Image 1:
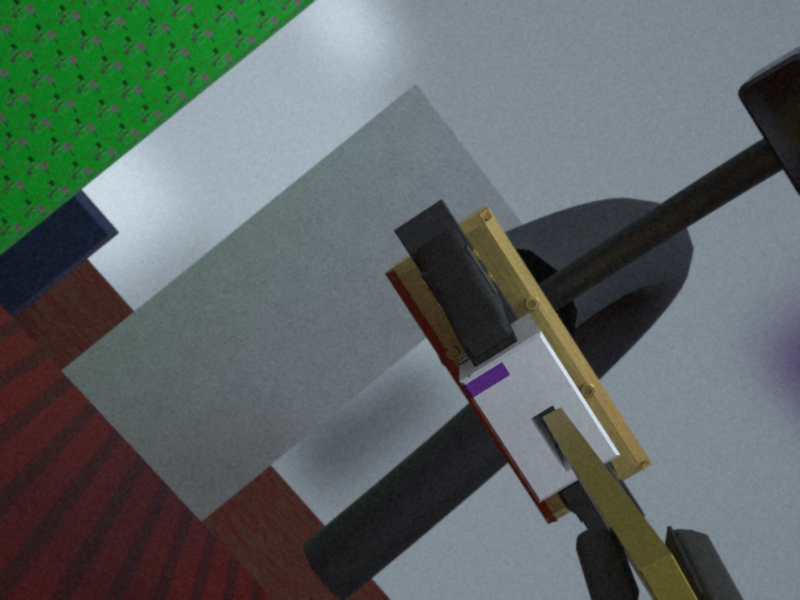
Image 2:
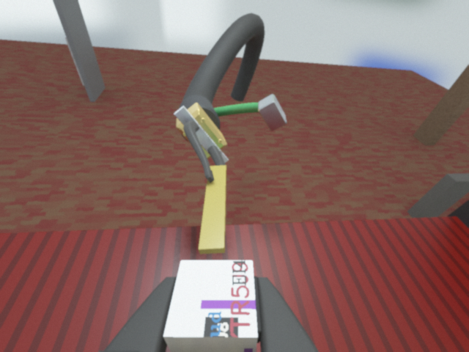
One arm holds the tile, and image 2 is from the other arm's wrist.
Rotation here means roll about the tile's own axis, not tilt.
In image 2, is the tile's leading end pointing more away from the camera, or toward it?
toward
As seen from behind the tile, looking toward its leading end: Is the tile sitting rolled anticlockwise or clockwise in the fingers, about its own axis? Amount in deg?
anticlockwise, 30°
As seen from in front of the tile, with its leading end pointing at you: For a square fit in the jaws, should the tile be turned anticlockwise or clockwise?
anticlockwise
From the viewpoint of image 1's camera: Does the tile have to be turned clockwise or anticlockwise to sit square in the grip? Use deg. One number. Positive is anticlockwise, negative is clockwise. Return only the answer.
-30
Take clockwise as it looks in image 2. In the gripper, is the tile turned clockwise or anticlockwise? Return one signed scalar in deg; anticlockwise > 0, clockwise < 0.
-30
